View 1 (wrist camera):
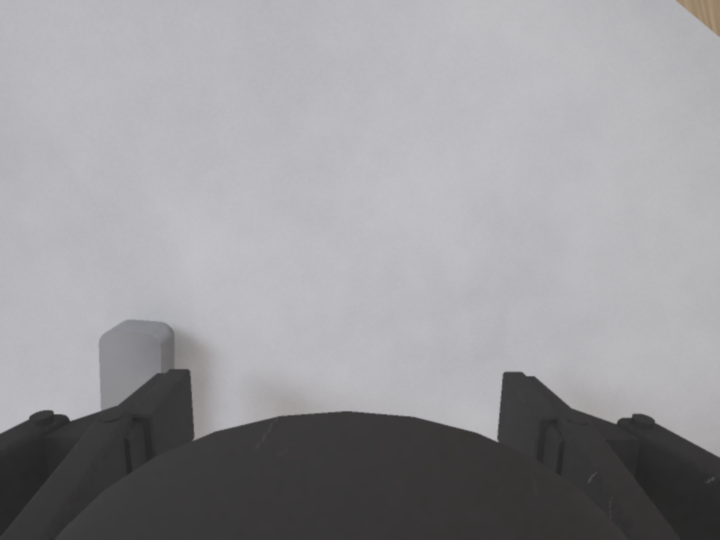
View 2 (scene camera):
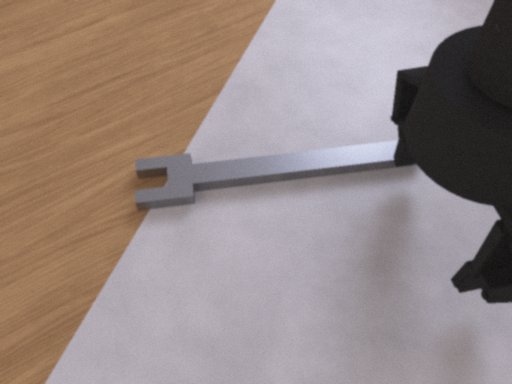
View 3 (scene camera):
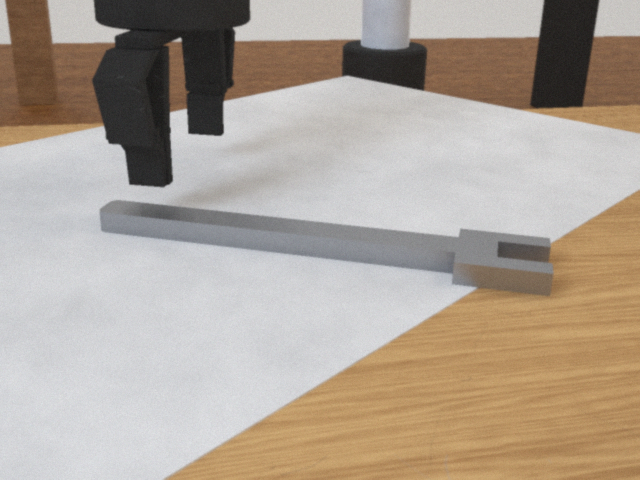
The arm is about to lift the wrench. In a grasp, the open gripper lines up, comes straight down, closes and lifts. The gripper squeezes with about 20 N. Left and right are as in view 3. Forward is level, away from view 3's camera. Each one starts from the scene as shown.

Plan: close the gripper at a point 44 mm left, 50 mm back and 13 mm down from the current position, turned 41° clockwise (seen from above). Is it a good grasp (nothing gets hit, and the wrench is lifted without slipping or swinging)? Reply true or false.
false

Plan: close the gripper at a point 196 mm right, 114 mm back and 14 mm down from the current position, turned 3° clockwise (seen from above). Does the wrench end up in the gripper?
No.

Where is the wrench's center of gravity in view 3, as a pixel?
(334, 241)

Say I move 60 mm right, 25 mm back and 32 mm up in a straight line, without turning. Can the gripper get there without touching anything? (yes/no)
yes

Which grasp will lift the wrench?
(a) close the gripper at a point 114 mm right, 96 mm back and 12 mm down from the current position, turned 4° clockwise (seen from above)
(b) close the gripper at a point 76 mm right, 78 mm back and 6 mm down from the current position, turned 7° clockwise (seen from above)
(a)

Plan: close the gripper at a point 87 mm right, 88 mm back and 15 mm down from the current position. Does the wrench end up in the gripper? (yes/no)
yes
